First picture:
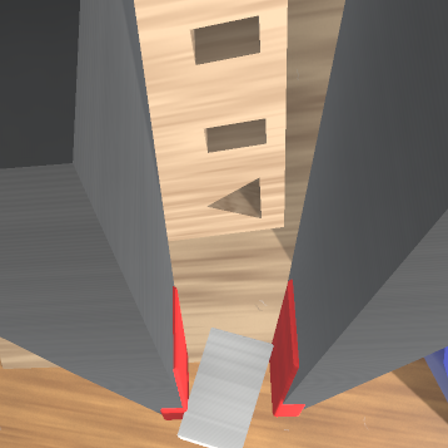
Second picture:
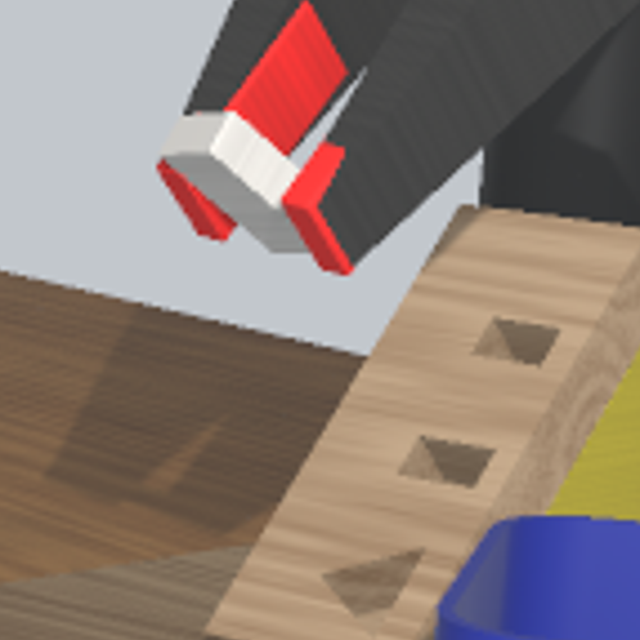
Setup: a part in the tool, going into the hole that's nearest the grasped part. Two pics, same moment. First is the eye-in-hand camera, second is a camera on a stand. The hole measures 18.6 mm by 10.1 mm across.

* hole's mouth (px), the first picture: (235, 136)
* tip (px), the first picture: (242, 339)
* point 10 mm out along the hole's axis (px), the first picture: (236, 163)
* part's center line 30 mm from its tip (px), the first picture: (209, 444)
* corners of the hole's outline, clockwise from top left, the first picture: (203, 128), (265, 118), (266, 143), (207, 152)
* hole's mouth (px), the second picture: (445, 462)
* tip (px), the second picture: (311, 234)
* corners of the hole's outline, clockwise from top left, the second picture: (419, 435), (496, 449), (473, 489), (396, 474)
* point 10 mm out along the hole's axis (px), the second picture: (428, 430)
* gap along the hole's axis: 68 mm
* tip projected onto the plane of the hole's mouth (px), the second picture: (441, 463)
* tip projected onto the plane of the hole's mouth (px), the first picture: (233, 138)

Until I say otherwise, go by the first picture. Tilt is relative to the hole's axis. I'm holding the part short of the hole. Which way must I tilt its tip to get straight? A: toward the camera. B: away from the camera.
B

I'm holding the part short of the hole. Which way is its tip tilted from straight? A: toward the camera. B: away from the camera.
A

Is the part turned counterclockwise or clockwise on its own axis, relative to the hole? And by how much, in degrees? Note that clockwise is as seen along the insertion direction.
clockwise, 6°

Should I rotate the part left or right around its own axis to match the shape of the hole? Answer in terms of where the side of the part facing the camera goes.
left

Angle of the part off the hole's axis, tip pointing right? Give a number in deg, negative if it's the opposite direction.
+19

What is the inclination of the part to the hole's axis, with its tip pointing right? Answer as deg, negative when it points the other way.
+19

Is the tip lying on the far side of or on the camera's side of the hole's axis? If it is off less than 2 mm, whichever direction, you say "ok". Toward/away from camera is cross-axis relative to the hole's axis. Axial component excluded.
ok

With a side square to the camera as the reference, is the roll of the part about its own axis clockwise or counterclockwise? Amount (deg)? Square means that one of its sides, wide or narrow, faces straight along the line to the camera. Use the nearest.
counterclockwise, 3°

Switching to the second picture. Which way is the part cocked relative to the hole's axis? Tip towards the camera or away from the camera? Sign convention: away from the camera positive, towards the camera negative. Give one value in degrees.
-11
